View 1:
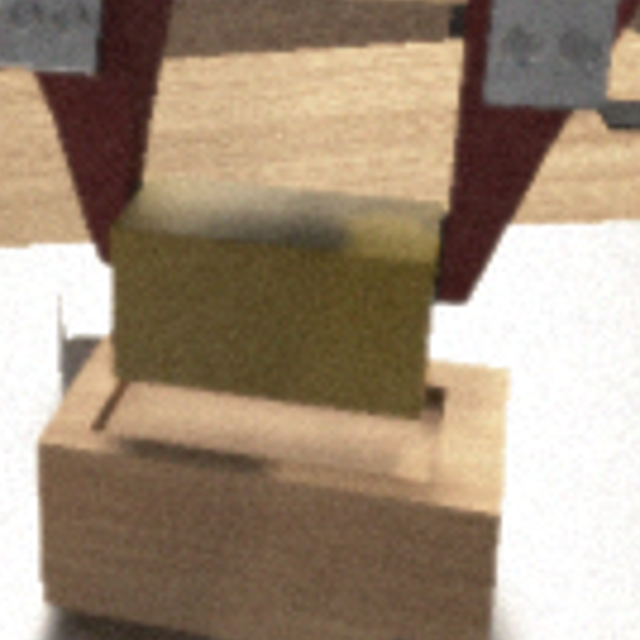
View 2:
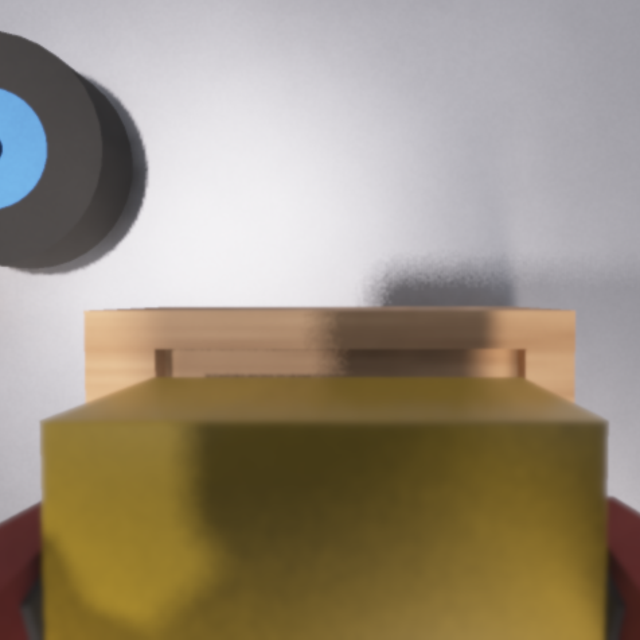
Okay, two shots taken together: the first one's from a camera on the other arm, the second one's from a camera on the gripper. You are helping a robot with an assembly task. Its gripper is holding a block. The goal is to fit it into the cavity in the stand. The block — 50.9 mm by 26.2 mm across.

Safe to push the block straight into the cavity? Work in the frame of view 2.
Yes. It's lined up and straight, so push it straight in.
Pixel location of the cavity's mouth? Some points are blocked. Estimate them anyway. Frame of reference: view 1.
(272, 408)
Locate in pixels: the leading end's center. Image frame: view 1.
(274, 363)
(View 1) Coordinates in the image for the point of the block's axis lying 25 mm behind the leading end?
(280, 229)
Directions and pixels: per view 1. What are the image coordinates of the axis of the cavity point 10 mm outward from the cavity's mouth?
(274, 357)
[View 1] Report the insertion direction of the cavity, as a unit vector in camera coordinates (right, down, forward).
[0.01, 0.93, 0.37]
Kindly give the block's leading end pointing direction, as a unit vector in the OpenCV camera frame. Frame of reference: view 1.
[0.01, 0.93, 0.37]
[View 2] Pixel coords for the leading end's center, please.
(338, 470)
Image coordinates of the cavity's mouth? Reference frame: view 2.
(340, 453)
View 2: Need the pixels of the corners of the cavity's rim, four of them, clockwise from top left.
(154, 348), (526, 348), (523, 556), (157, 556)
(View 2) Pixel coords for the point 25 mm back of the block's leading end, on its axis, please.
(326, 552)
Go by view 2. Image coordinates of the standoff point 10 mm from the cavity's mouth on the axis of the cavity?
(337, 473)
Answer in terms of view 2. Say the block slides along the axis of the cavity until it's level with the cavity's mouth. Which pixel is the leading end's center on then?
(340, 453)
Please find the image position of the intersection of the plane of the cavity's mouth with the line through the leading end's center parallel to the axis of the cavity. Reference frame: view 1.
(272, 408)
